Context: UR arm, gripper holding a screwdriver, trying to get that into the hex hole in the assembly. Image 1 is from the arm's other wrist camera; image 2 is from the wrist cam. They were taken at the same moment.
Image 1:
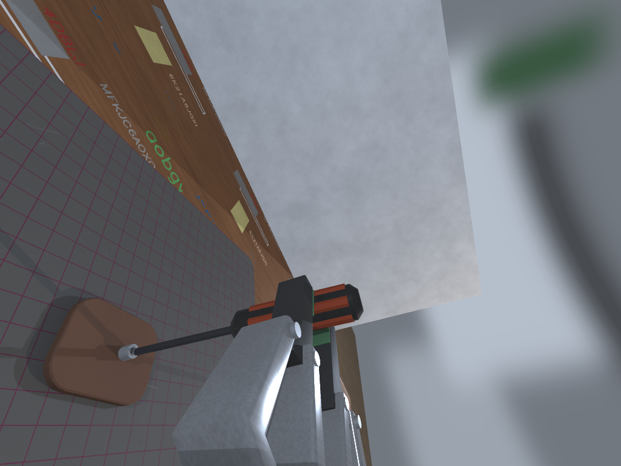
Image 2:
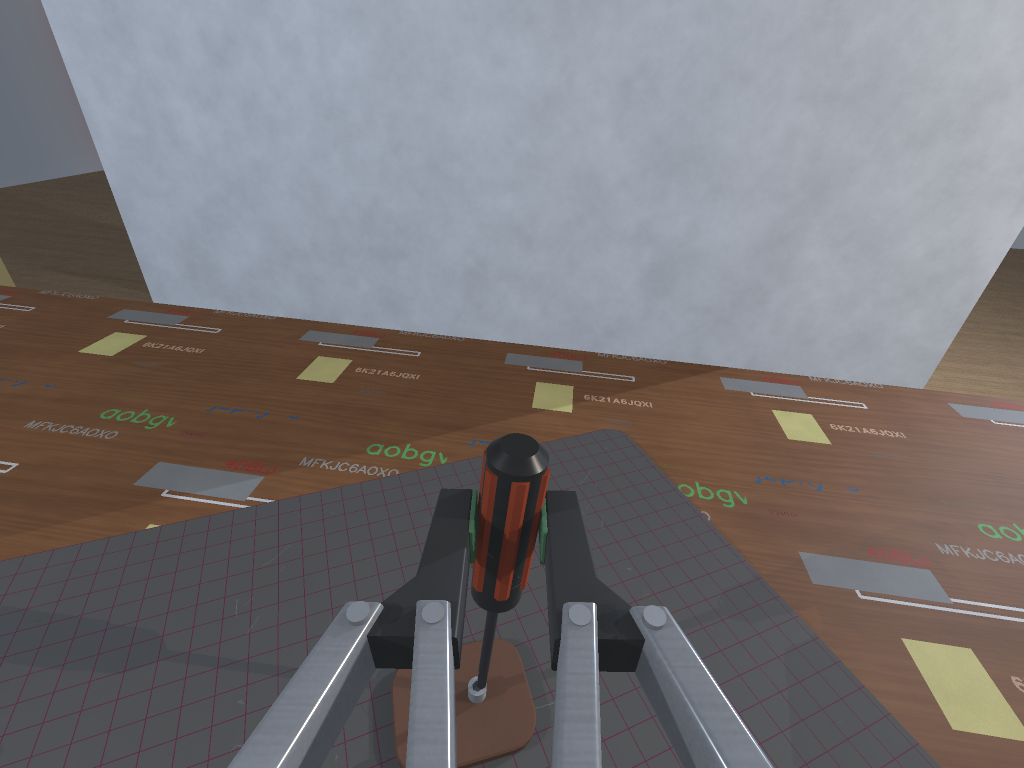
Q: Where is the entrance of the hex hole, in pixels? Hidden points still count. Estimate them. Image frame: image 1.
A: [133, 351]
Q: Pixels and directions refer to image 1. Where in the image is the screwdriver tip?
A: [136, 352]
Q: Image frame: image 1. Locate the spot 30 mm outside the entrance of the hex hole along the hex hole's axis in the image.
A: [186, 336]
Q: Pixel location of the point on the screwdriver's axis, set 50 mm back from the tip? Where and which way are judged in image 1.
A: [230, 330]
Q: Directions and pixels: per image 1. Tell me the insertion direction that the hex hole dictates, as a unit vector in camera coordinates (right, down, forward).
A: [-0.94, 0.29, 0.18]
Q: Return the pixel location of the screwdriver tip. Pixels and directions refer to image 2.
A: [481, 684]
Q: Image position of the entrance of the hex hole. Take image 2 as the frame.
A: [477, 686]
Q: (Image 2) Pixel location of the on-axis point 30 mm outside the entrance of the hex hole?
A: [478, 640]
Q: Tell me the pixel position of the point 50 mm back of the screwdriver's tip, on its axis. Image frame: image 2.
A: [494, 600]
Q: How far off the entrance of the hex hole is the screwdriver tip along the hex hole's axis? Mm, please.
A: 0.2 mm
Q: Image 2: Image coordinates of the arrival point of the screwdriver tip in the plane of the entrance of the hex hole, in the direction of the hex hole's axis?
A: [481, 685]
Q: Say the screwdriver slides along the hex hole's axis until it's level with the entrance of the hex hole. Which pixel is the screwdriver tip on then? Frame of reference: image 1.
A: [135, 352]
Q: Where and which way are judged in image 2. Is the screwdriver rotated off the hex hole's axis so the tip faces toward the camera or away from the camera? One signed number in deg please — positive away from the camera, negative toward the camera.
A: -1.1
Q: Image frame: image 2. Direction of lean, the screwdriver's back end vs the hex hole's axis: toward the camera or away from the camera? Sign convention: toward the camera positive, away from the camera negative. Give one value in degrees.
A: -1.1
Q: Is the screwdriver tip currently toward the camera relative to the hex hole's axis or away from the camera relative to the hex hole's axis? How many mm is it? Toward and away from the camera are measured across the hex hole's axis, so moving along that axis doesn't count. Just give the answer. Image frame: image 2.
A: Away, 0.4 mm
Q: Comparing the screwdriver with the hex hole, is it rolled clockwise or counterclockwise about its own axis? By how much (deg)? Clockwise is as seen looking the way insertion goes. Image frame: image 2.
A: Clockwise, 15.8°
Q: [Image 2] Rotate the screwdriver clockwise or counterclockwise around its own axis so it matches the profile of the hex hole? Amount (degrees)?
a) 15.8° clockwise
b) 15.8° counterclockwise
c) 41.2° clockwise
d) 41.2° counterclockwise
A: b
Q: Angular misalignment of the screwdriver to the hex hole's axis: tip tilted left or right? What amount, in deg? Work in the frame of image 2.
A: Left, 3.5°
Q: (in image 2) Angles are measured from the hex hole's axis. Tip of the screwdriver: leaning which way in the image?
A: Left
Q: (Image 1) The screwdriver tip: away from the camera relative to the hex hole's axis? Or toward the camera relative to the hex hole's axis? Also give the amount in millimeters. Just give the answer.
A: Away, 1.3 mm
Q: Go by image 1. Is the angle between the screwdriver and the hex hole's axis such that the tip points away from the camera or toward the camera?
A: Toward
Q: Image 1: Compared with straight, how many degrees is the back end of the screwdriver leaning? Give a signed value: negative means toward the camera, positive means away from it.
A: +3.3°
